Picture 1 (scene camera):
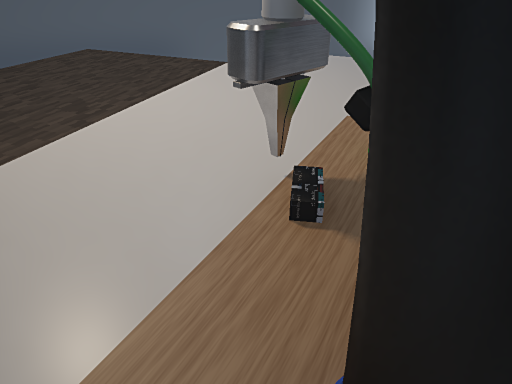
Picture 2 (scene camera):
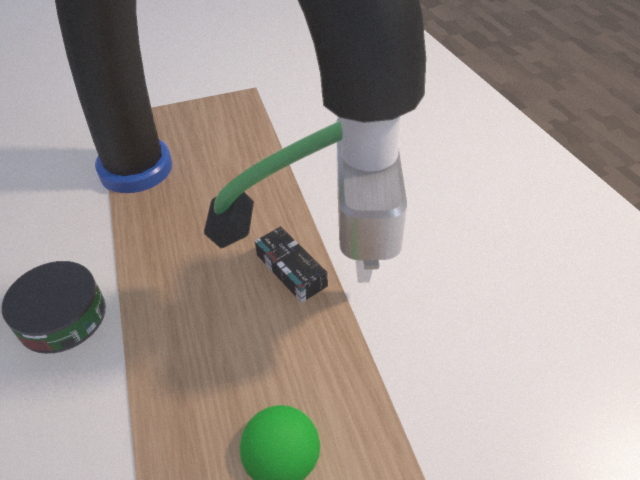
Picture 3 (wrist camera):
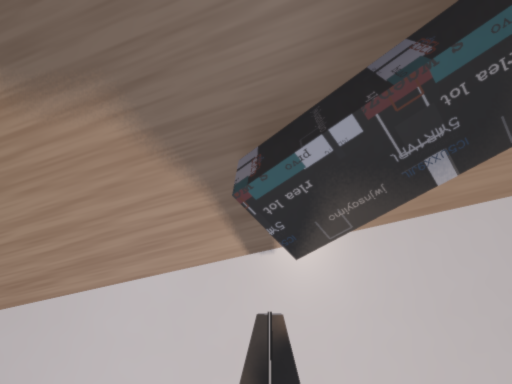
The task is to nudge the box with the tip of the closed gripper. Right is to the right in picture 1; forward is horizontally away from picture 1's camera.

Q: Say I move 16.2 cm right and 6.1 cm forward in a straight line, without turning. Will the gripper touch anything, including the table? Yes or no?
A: Yes
